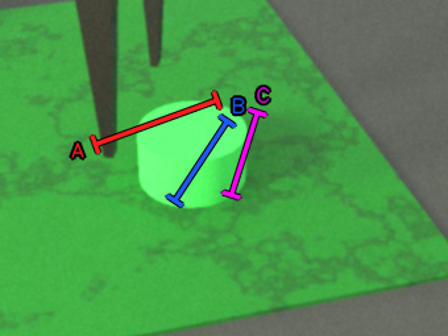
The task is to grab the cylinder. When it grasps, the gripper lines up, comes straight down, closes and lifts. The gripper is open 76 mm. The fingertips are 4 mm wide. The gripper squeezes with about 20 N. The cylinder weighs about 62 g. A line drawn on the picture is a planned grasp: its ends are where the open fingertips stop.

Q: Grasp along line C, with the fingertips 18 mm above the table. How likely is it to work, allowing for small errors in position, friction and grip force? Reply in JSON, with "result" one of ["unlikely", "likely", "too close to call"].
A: {"result": "unlikely"}
